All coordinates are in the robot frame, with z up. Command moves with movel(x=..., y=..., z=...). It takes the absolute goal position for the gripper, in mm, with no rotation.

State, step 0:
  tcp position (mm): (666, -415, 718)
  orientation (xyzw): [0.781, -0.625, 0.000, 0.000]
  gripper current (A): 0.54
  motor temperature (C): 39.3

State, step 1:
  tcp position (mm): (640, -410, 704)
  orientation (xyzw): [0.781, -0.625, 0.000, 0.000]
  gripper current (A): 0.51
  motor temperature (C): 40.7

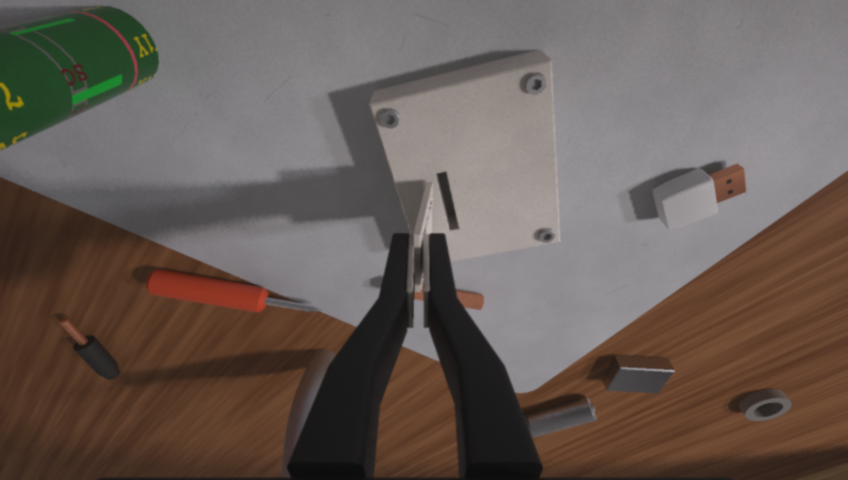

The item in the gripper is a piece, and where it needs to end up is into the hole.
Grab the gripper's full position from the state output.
(640, -410, 704)

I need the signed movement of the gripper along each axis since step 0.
(-26, 5, -14)

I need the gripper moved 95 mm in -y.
movel(x=640, y=-505, z=704)
